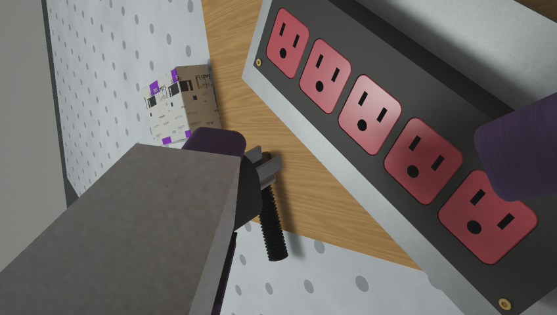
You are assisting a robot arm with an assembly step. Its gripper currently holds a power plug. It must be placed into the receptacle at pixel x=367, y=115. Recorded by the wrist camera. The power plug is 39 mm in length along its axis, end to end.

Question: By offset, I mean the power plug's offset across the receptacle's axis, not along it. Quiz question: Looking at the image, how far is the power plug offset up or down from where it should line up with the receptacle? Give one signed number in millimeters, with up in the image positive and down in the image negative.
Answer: -11.5 mm
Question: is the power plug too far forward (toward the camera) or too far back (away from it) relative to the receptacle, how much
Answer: too far back, 22.1 mm
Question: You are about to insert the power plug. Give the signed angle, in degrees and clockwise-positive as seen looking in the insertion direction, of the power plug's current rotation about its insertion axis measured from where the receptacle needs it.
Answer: -20°
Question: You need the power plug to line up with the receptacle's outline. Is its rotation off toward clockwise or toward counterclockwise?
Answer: It's off toward counterclockwise.
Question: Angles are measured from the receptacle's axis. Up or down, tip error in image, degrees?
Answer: Up 13°
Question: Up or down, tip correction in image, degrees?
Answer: Down 13°
